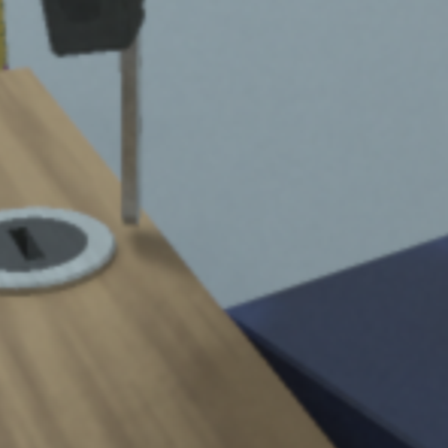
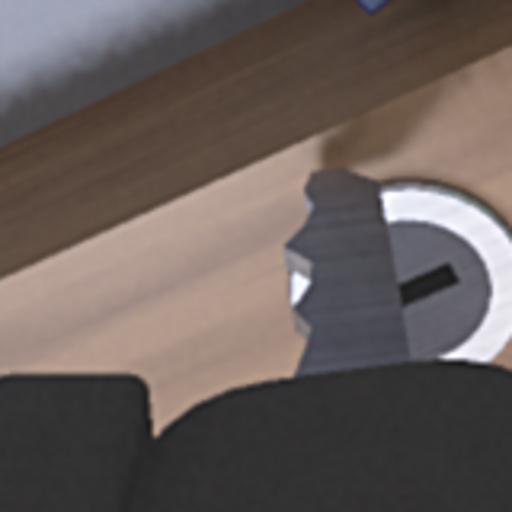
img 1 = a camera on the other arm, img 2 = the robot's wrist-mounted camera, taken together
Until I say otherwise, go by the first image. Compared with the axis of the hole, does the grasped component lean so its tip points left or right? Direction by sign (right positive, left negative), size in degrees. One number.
-1.8

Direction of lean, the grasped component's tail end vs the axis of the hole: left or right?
Right

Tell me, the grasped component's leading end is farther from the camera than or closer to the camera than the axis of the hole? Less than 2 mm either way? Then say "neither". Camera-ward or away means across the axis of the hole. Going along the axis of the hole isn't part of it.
Farther

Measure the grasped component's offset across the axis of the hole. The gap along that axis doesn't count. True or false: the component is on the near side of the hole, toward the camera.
False

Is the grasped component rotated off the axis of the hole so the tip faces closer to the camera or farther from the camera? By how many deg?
5.6° farther

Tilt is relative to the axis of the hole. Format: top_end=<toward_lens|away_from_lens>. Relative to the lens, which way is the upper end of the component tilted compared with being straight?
top_end=toward_lens

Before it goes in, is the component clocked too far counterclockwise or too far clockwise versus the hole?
clockwise

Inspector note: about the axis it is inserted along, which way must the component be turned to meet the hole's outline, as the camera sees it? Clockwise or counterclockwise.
counterclockwise

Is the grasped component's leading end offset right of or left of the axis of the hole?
Right
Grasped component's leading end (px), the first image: [131, 219]
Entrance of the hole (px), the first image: [26, 243]
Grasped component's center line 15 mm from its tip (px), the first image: [131, 106]
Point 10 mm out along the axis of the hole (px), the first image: [20, 164]
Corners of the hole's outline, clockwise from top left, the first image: [6, 230], [25, 226], [46, 258], [26, 261]
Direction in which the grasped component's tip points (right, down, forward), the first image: [0.00, 0.87, 0.50]
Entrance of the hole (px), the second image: [408, 292]
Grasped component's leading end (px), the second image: [327, 179]
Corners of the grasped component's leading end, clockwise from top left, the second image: [311, 171], [341, 167], [343, 187], [313, 190]
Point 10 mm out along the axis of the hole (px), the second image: [410, 369]
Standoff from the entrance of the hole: 0 mm
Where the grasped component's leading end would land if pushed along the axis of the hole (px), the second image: [327, 177]
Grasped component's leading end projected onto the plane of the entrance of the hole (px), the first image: [132, 222]

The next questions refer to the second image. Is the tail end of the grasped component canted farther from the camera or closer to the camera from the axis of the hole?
Closer

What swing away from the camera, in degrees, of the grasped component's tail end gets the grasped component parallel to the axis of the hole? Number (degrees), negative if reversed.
3.0
